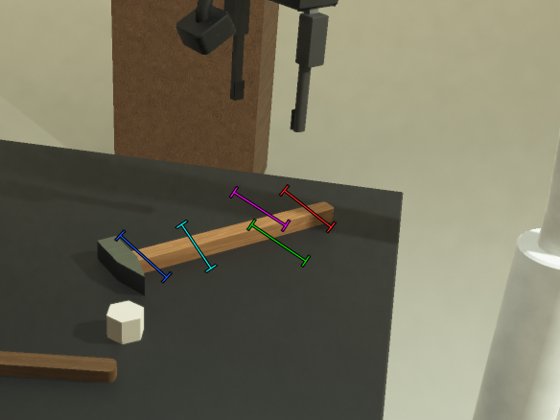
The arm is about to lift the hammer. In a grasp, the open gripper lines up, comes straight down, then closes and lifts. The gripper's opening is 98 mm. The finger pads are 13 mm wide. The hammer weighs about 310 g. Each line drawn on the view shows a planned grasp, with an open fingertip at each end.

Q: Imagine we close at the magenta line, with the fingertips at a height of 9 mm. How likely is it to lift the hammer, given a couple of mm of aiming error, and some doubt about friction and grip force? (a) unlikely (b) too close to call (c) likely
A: a
